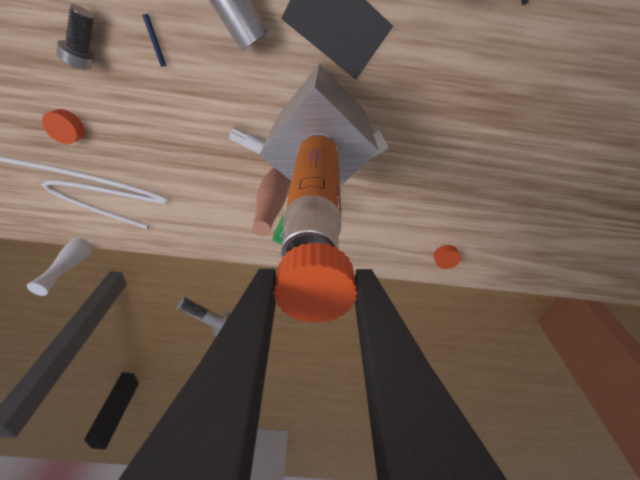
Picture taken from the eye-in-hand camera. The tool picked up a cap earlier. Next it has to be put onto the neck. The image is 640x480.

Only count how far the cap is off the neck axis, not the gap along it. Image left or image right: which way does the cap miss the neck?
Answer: Image right

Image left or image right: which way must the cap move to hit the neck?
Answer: Image left

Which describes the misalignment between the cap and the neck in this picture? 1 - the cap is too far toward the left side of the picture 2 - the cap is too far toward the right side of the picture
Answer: 2

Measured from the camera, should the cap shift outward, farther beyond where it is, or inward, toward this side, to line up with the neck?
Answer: Inward

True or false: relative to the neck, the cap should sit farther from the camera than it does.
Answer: False

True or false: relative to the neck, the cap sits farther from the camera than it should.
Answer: True
